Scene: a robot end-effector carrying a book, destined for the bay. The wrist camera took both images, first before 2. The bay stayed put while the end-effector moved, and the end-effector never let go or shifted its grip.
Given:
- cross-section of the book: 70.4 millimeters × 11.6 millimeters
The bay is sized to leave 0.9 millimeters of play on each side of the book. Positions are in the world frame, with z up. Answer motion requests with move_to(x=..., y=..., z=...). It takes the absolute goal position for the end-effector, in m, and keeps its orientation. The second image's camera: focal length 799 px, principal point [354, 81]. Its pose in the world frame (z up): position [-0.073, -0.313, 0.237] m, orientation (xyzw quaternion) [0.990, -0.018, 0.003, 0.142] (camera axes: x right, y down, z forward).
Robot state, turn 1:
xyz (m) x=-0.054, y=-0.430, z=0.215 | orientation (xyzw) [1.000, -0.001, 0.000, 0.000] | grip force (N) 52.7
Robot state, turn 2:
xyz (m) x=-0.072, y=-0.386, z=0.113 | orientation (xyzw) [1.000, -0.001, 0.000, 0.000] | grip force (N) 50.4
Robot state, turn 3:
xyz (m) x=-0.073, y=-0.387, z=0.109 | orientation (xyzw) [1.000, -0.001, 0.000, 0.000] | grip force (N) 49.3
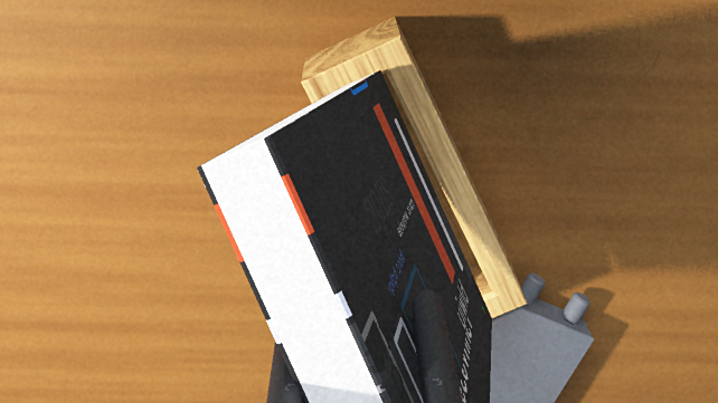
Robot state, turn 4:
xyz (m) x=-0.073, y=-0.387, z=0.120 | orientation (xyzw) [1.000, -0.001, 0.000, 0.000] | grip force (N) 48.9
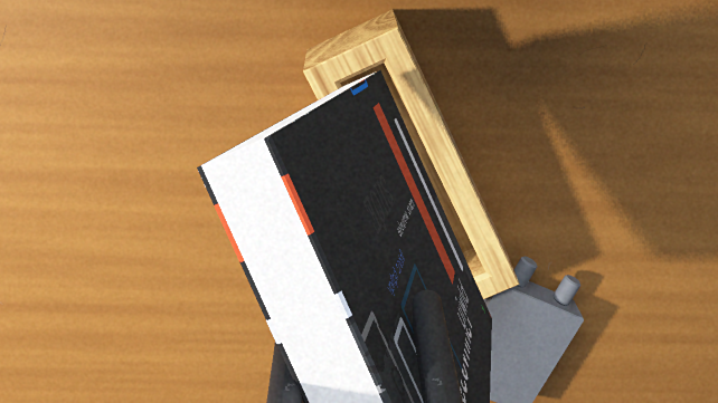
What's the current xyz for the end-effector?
x=-0.073, y=-0.387, z=0.120

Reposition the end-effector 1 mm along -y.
move_to(x=-0.073, y=-0.388, z=0.120)

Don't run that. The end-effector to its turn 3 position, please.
move_to(x=-0.073, y=-0.387, z=0.109)
